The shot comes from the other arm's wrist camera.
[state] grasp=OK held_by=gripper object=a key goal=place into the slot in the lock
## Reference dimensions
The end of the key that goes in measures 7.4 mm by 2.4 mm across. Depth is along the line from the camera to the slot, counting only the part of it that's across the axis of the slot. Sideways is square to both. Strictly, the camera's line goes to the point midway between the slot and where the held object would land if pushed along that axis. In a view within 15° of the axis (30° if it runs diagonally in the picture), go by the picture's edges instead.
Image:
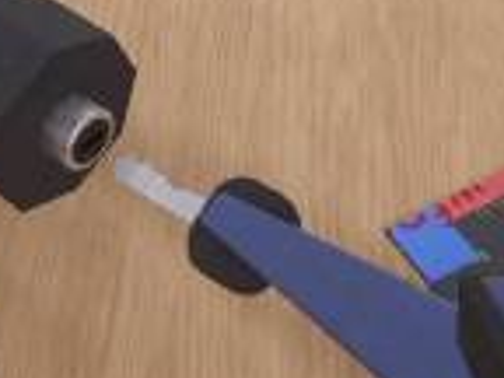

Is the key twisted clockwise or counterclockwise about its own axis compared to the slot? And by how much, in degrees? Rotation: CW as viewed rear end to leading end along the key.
Unclear from this view: probably between 9° counterclockwise and 63° counterclockwise. I'd look again from closer, or from another side.
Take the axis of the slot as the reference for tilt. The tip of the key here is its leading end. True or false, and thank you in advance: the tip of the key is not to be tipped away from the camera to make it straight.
True
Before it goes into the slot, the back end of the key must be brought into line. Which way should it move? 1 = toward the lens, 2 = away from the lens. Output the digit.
2
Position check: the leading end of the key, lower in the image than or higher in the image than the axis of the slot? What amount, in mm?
0.6 mm lower
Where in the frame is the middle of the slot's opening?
(91, 141)
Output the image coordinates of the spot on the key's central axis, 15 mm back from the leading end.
(160, 186)
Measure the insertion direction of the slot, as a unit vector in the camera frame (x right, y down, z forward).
[-0.76, -0.40, 0.50]
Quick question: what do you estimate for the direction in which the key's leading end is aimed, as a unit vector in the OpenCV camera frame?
[-0.75, -0.29, 0.60]
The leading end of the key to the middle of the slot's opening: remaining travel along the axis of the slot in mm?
10.2 mm
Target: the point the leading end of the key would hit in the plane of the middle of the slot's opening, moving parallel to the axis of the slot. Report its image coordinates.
(90, 143)
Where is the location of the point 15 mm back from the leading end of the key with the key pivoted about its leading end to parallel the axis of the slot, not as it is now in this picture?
(161, 192)
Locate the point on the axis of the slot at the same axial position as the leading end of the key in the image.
(119, 160)
